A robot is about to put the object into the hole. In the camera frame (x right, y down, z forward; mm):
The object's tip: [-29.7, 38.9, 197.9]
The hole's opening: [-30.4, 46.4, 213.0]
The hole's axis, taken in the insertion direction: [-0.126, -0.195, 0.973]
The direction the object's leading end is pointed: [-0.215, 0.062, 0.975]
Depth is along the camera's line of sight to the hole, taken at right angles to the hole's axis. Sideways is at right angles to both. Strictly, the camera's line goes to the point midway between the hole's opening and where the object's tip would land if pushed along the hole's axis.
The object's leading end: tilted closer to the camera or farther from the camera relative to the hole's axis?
farther

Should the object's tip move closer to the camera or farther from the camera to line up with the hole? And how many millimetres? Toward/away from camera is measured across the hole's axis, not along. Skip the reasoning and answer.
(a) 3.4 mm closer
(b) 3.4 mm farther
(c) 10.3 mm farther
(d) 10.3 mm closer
c

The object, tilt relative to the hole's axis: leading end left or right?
left

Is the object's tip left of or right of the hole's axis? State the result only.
left
